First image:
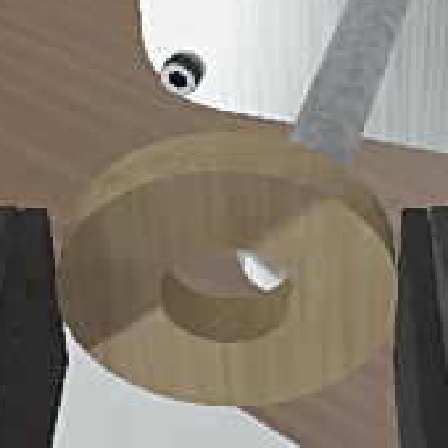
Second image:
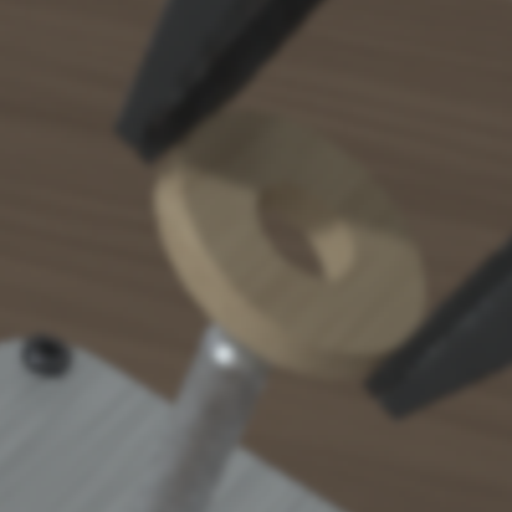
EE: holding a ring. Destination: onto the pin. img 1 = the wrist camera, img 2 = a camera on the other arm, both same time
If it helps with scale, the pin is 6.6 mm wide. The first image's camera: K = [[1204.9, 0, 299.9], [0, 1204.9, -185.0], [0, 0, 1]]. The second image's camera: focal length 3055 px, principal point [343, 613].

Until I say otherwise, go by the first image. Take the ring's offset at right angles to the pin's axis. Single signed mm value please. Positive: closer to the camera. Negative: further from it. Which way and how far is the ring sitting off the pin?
6.0
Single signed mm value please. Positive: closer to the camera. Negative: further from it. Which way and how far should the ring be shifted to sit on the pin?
-6.0
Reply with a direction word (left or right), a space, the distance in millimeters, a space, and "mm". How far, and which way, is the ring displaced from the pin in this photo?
left 3.7 mm
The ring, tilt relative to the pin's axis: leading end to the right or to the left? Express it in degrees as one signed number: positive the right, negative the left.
-16
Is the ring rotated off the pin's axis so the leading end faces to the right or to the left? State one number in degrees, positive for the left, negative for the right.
16
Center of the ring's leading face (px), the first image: [230, 253]
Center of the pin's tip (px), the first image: [271, 271]
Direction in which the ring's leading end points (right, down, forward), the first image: [0.00, -0.48, 0.88]
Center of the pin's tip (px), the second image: [244, 339]
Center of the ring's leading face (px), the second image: [278, 257]
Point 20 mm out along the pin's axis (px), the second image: [321, 165]
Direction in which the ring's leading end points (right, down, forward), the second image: [-0.57, 0.49, 0.65]
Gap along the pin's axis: 0.48 cm
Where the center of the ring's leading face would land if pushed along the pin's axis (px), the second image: [261, 297]
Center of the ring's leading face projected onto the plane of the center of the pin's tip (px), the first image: [249, 209]
